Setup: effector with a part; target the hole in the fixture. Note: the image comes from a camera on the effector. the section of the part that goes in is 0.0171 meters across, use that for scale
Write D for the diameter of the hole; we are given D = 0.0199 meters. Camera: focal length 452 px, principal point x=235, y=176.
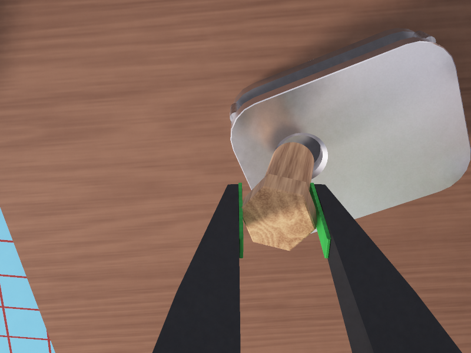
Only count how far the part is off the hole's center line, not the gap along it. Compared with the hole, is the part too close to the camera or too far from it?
Too close
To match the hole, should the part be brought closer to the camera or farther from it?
Farther
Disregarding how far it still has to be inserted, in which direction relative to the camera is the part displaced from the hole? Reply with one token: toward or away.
toward
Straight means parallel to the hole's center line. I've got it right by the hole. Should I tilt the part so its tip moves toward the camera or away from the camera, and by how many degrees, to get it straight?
Tip toward the camera, 4.7°
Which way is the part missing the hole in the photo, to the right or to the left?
It's missing it to the left.
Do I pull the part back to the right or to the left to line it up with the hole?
right
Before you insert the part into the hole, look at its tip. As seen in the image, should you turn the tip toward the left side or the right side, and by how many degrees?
The left side, 12.1 degrees
